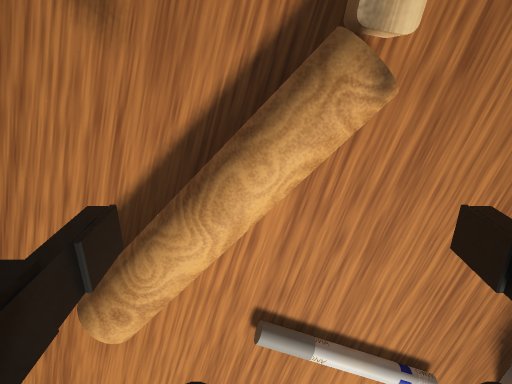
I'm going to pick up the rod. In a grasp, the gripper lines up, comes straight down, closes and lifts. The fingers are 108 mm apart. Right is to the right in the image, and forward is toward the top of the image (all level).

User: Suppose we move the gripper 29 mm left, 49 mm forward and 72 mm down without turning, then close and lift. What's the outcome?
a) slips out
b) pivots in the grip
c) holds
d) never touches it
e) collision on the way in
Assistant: e

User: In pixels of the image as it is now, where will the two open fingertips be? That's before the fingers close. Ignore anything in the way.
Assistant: [101, 62] and [330, 61]

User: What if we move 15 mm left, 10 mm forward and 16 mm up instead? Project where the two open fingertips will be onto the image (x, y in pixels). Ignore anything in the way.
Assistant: [36, 221] and [442, 221]

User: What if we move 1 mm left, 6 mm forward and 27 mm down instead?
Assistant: [141, 182] and [416, 181]

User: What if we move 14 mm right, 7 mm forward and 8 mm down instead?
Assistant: [166, 196] and [485, 196]

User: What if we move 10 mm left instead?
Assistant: [89, 226] and [423, 226]

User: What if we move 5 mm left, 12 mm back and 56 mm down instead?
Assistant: [157, 196] and [375, 195]

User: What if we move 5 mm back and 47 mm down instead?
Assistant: [161, 187] and [394, 187]
